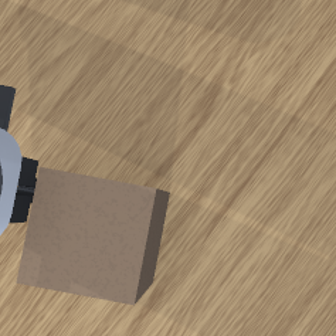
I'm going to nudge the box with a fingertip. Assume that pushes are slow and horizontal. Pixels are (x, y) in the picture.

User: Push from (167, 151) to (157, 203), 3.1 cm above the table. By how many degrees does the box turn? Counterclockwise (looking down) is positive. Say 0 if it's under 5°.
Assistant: -20
